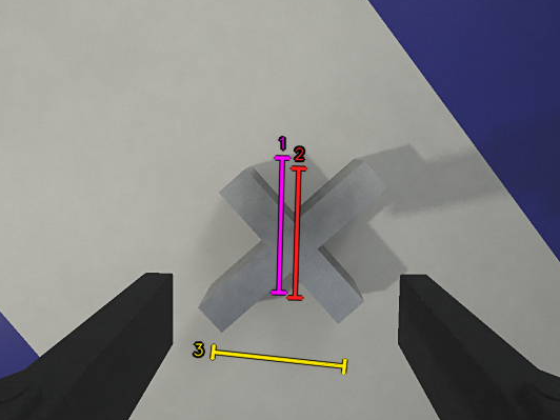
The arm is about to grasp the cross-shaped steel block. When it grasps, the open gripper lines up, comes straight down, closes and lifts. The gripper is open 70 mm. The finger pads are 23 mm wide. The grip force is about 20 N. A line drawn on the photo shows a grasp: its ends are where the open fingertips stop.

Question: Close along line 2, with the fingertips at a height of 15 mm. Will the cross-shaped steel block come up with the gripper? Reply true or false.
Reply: true
